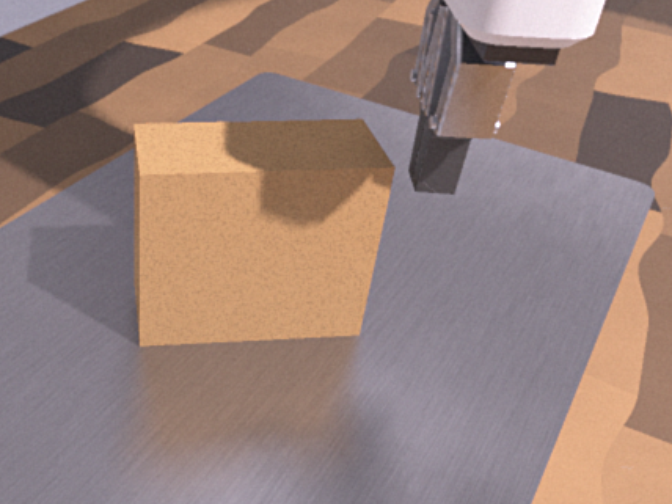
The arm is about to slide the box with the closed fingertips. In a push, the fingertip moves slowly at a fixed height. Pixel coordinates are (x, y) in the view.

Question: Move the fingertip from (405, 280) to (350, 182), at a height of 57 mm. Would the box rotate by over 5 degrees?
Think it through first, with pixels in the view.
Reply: In the view, it goes mostly up.
The center of mass is at (250, 233). Projected to the push's height, it's at (253, 203).
The push's line passes right of the center of mass.
Pushing up, right of the center of mass, turns it counterclockwise.
Answer: Yes.
